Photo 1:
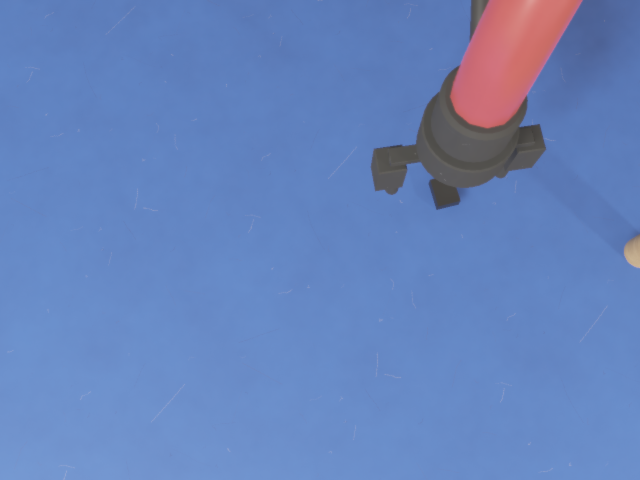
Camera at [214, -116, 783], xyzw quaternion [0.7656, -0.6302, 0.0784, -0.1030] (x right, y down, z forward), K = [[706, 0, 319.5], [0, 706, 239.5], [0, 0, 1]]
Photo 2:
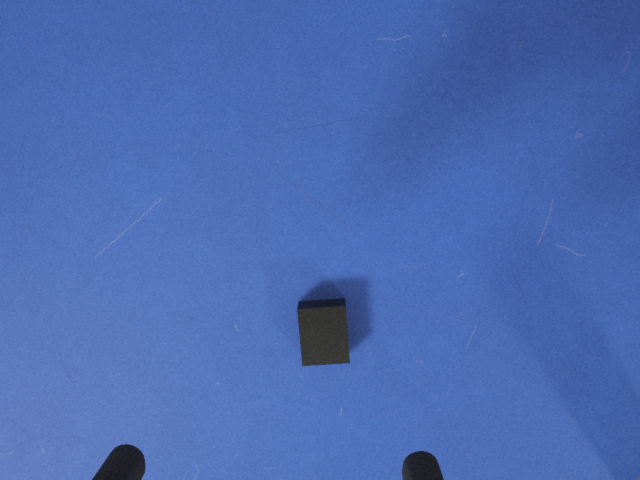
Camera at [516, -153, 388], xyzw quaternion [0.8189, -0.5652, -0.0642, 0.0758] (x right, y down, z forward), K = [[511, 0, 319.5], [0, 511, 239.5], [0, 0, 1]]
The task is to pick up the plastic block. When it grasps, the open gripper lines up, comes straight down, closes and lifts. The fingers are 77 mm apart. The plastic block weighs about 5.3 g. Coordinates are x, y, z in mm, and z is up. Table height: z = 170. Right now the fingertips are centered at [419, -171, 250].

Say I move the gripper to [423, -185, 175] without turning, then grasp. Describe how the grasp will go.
It's held firmly, and lifts cleanly.

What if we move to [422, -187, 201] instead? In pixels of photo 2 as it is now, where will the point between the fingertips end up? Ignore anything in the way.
[325, 393]

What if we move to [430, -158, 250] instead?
[241, 418]

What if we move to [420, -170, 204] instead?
[284, 387]
